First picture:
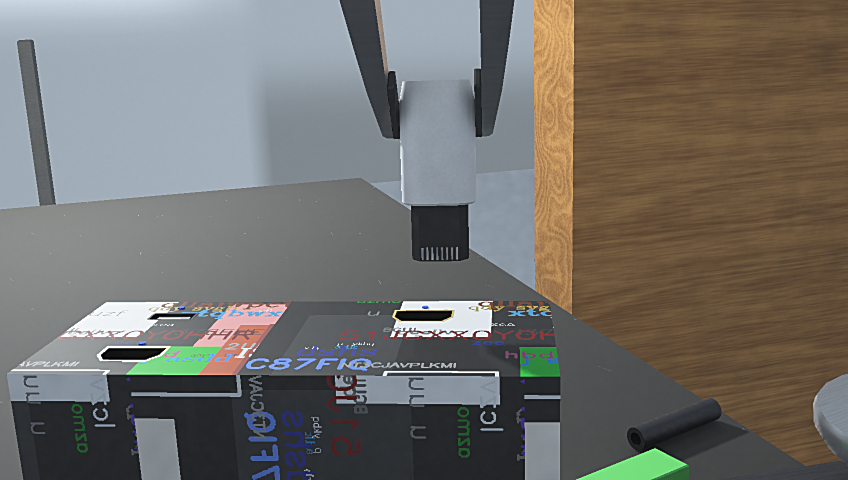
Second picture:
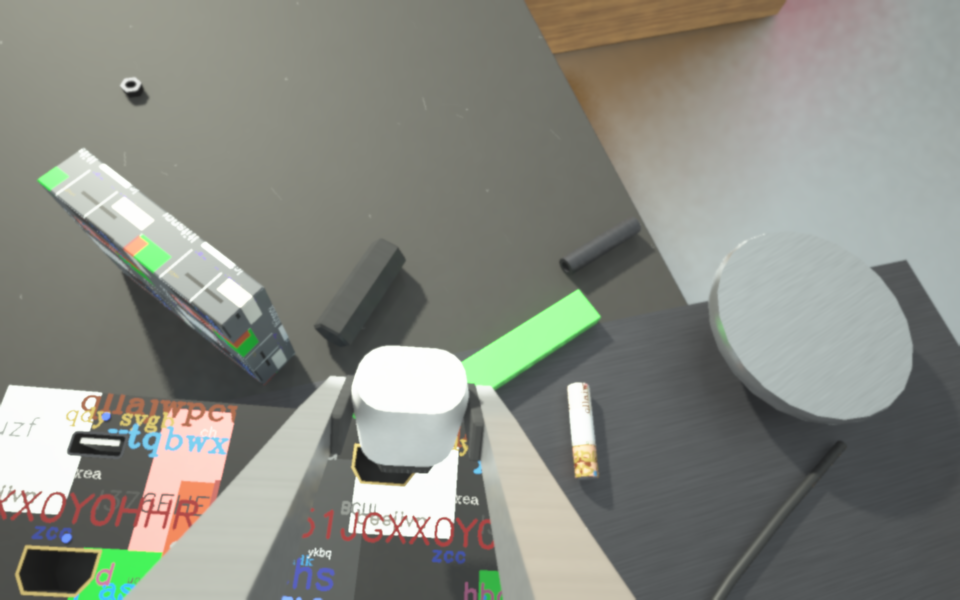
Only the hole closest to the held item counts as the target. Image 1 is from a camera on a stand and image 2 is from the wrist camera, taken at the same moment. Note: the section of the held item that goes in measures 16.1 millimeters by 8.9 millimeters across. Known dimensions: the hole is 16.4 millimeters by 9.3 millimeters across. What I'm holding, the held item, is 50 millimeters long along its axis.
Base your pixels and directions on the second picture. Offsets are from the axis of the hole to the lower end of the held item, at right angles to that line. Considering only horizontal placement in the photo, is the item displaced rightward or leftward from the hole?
It's displaced rightward.
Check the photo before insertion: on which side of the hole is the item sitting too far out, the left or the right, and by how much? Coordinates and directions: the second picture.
The right, 5.6 mm
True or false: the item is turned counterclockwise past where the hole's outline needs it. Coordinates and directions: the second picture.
True
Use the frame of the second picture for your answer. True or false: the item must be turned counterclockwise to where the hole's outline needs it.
False
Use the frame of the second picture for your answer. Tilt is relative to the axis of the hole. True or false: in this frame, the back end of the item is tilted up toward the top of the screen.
True
